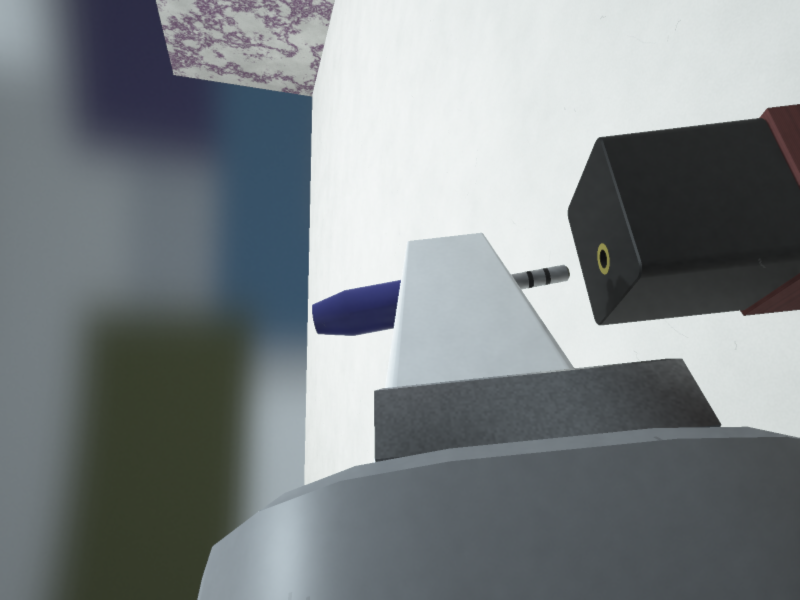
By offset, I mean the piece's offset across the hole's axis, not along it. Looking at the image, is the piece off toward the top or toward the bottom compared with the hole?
It's off toward the bottom of the image.
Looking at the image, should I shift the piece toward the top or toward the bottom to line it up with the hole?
Shift it toward the top of the image.
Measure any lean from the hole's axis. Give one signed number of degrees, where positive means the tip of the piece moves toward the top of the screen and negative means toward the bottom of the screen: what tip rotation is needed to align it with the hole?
-4
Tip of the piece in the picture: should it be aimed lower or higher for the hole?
lower
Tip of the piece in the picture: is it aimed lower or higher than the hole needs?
higher
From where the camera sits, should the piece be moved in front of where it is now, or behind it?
behind
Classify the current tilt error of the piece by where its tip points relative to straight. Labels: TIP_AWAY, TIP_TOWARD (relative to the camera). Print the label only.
TIP_AWAY
